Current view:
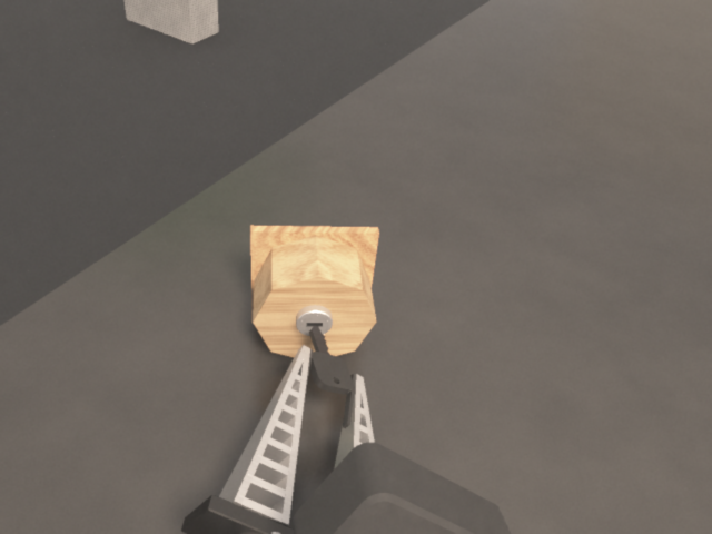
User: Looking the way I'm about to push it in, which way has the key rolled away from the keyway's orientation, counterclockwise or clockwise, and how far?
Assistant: Clockwise, 30°.
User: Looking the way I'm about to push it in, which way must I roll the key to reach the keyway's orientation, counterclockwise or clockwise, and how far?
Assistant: Counterclockwise, 30°.
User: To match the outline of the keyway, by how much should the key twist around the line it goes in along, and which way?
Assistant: Anticlockwise, 30°.
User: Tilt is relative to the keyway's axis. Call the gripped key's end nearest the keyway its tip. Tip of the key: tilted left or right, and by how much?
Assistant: Left by 12°
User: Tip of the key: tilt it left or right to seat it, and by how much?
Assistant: Right by 12°
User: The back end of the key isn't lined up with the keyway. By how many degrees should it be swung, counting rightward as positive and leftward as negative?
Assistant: -12°
